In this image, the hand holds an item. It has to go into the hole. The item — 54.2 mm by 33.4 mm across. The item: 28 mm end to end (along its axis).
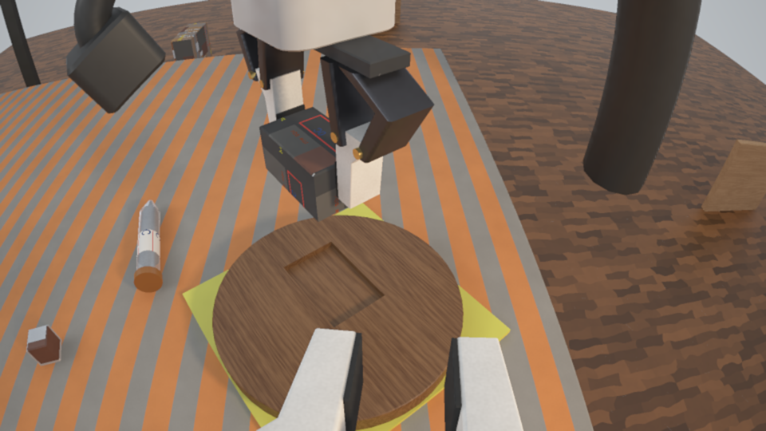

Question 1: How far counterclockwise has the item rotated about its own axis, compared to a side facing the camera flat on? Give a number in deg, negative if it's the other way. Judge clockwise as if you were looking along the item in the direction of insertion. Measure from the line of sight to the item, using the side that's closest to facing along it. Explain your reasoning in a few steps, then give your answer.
Across its lower end, its midline runs from [291, 193] to [341, 170]
Square to the camera, that would run from [287, 184] to [347, 178]
So it's rolled about 29° counterclockwise
So: 29
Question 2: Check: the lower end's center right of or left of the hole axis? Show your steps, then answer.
Lower end at [317, 181], hole at [332, 281]
Gap along the axis ≈ 86.6 mm
Pushed straight in, it lands at [328, 283]
Its miss has a component of 4.6 px left
Scale that way ≈ 1.49 px/mm
Offset = 4.6 / 1.49 = 3.1 mm
So: Left
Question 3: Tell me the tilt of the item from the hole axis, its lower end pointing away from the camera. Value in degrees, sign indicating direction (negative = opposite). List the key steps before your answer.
Lower end at [317, 181]
20 mm back along its center line: [314, 150]
If it were straight, that would be at [314, 150]
The difference has a component of 0.0 px toward the camera
At about 1.11 px/mm, that's 0.0 / 1.11 = 0.0 mm
Its upper end leans asin(0.0 / 20) = 0° that way
So: 0
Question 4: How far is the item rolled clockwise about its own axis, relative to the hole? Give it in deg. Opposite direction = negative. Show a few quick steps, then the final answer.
Across its lower end, its midline runs from [291, 193] to [341, 170]
Matched to the hole, that would run from [291, 193] to [341, 170]
So it's rolled about 0°
So: 0
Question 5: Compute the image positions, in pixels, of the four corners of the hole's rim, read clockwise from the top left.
[283, 267], [331, 241], [384, 295], [333, 327]
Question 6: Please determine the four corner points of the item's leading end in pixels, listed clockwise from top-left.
[267, 169], [315, 148], [371, 195], [318, 221]
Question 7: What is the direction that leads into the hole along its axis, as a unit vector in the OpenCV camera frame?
[-0.02, 0.73, 0.68]
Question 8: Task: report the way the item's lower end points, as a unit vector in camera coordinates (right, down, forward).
[-0.03, 0.73, 0.68]
